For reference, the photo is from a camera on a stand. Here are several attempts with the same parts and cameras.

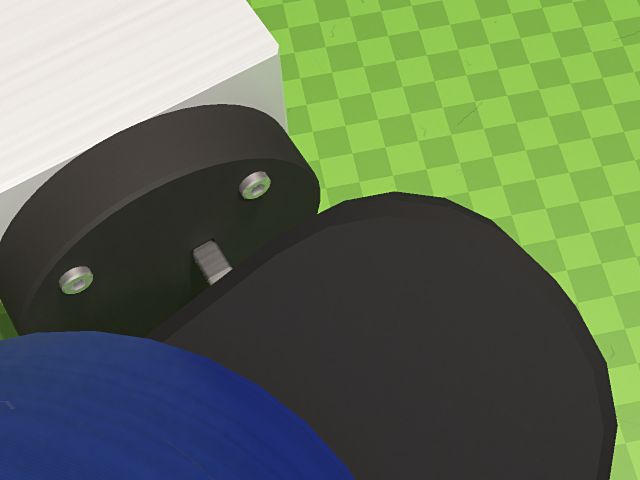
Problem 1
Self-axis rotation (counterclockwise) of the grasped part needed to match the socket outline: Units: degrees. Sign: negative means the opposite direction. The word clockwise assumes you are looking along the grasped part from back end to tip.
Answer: 0.0
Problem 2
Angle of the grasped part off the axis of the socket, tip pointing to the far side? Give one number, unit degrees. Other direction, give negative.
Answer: 0.0
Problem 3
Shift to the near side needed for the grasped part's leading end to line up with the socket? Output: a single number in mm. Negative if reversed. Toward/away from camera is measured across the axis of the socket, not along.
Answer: 0.0
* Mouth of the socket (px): (202,246)
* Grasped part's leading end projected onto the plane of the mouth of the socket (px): (202,246)

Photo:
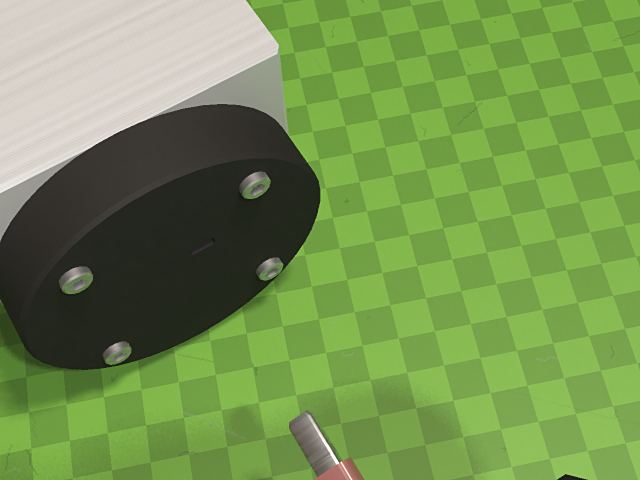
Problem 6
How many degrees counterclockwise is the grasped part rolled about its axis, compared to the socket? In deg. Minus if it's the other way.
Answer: 29.8
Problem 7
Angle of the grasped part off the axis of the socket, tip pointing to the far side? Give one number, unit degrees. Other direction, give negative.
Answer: -9.7
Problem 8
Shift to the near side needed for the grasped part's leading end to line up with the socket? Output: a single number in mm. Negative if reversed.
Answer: -1.0
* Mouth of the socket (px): (202,246)
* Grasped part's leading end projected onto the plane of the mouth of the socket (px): (195,248)

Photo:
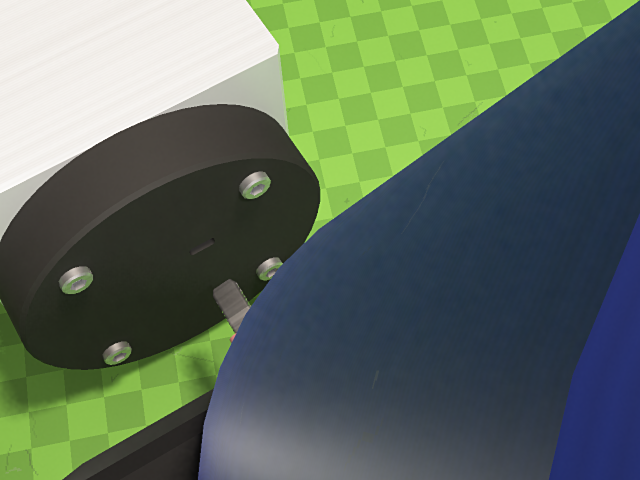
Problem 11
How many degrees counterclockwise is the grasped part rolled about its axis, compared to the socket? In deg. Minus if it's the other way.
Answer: 14.1
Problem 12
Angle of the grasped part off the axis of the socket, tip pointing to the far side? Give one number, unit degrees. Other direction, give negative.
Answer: 0.0
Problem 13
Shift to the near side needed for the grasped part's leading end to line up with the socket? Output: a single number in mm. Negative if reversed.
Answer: 4.1
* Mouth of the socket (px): (202,246)
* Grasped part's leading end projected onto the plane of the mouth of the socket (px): (204,256)

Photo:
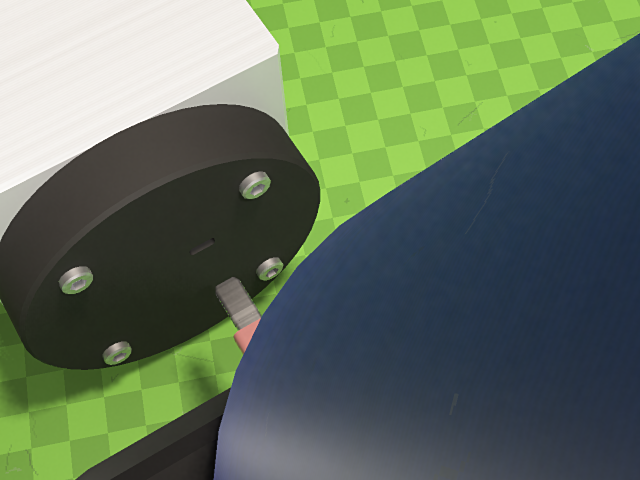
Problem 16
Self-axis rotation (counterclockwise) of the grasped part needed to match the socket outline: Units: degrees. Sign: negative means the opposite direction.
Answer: 0.0
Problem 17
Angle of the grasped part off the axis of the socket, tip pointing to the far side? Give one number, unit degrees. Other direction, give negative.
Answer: 0.0
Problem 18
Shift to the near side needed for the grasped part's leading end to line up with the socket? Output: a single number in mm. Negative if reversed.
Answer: 0.0
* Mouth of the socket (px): (202,246)
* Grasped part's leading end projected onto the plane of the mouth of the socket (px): (202,246)

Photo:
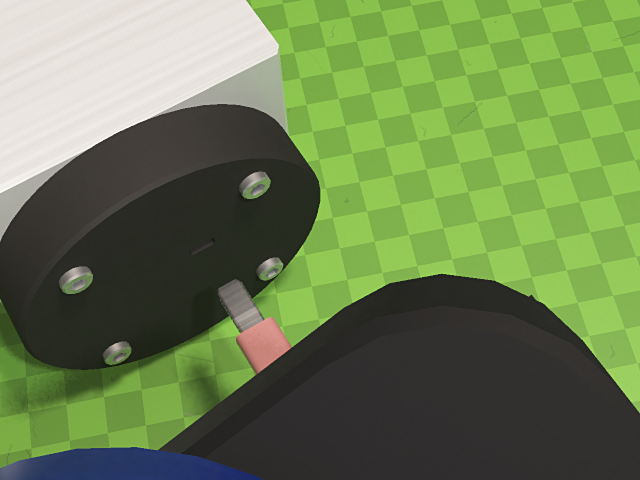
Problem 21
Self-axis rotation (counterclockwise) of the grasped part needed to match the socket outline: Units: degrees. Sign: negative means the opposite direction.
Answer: 0.0
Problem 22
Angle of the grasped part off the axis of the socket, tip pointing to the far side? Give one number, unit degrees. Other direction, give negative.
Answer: -0.2
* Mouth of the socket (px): (202,246)
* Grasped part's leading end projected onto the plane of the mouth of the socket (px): (202,246)

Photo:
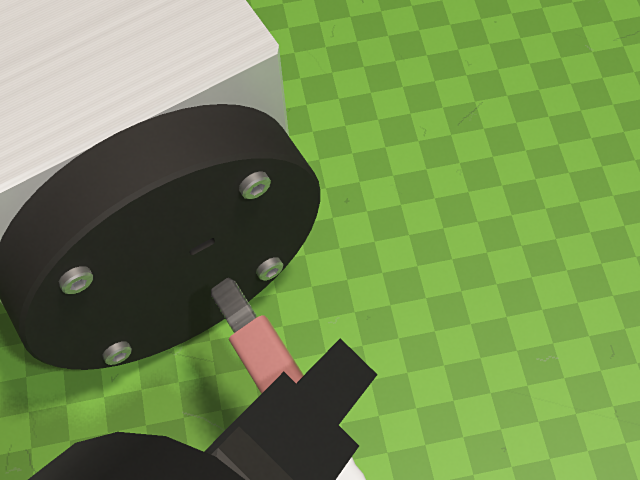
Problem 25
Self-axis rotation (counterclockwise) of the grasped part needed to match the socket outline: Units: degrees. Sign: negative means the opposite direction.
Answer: -14.6
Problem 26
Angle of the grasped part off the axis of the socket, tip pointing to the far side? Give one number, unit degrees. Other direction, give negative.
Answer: 0.0
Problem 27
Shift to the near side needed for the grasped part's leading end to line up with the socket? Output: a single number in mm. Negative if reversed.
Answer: 0.7
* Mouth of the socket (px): (202,246)
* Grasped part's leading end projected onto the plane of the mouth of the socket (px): (199,250)

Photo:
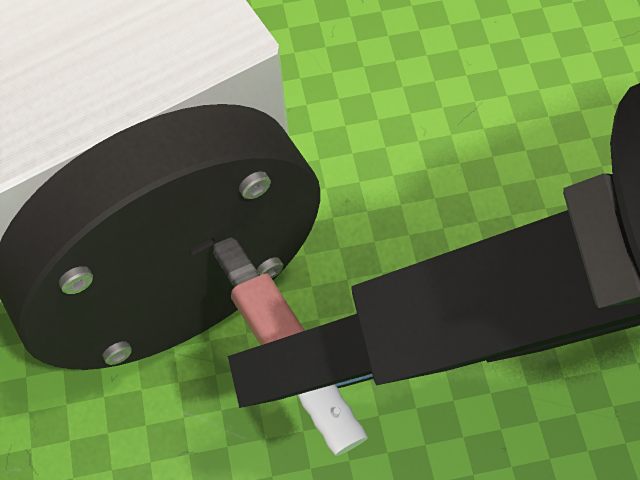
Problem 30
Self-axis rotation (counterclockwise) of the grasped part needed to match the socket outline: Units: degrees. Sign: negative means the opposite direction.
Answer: 12.9
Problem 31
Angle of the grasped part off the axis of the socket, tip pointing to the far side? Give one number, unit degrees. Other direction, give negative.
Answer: 0.0
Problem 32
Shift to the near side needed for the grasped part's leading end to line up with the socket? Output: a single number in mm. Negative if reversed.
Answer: 0.7
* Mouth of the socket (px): (202,246)
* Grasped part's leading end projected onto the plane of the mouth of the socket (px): (219,237)

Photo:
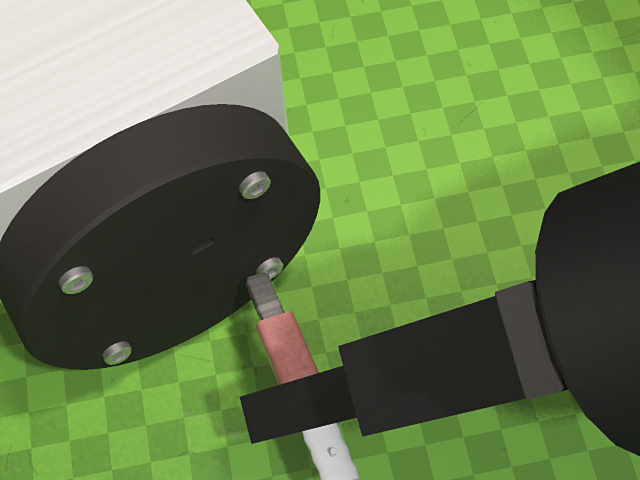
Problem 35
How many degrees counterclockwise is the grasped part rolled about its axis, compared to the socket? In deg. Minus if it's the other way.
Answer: -8.8
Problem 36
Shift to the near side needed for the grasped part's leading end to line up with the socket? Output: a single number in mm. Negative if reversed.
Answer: 21.0
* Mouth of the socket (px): (202,246)
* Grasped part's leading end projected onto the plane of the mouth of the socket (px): (249,266)
